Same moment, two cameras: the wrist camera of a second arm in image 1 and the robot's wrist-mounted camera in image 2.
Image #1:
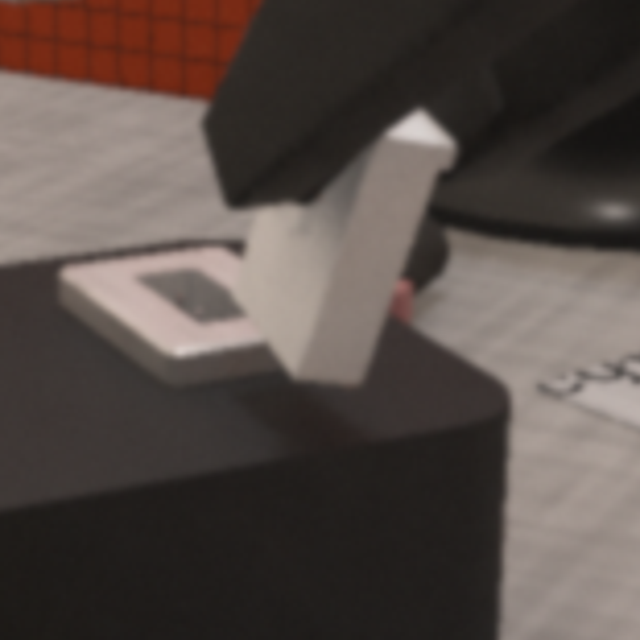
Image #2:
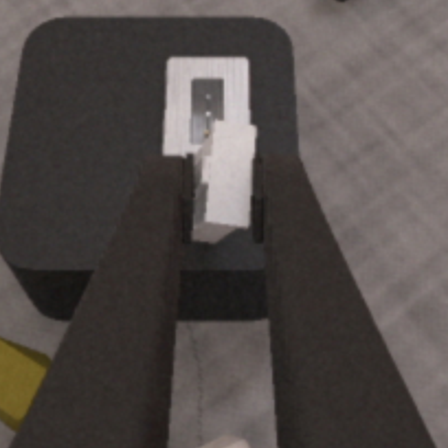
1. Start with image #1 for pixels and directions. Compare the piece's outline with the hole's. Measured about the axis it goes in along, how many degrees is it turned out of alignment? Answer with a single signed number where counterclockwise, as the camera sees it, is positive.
-3.8 degrees
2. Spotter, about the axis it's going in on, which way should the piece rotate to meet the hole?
Counterclockwise
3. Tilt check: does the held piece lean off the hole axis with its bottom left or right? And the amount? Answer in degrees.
left, 16.7°
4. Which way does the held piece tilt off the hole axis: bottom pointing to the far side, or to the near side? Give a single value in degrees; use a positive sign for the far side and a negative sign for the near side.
5.0
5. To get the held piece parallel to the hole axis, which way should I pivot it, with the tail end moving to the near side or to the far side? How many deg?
far side, 5.0°
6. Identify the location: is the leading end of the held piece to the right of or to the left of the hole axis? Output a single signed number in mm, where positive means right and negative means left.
8.7
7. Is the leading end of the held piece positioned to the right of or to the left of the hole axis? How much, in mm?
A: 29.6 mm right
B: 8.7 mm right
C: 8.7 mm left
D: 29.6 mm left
B
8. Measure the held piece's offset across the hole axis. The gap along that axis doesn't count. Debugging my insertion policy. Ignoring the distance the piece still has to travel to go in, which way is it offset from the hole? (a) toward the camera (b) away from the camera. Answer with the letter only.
a
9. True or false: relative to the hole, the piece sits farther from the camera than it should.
False
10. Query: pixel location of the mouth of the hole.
(197, 294)
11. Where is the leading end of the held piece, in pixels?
(294, 340)
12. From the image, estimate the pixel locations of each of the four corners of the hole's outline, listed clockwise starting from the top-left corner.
(129, 275), (195, 266), (268, 314), (200, 325)
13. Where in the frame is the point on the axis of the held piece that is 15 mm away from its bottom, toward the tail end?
(347, 184)
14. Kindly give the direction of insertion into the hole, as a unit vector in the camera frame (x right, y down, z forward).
[-0.03, 0.91, 0.42]
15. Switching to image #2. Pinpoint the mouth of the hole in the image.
(207, 110)
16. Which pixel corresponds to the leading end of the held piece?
(203, 199)
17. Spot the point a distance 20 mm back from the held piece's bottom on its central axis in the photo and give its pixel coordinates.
(227, 176)
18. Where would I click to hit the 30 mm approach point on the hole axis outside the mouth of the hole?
(204, 26)
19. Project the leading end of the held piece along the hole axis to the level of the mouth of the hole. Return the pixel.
(203, 204)
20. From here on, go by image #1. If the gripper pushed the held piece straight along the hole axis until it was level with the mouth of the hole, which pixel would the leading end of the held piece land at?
(294, 364)
